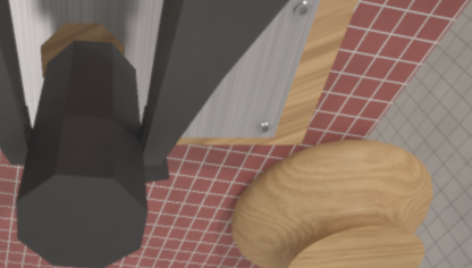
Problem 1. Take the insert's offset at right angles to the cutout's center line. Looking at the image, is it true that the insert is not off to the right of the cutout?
No

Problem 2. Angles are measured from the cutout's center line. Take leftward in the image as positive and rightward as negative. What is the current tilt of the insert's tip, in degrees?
-2.3°

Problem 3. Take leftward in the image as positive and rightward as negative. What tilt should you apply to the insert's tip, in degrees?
2.3°

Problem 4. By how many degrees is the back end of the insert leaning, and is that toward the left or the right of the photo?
2.3°, toward the left.

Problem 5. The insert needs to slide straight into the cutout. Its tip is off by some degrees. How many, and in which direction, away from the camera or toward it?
4.3 degrees, away from the camera.

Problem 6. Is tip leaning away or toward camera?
away
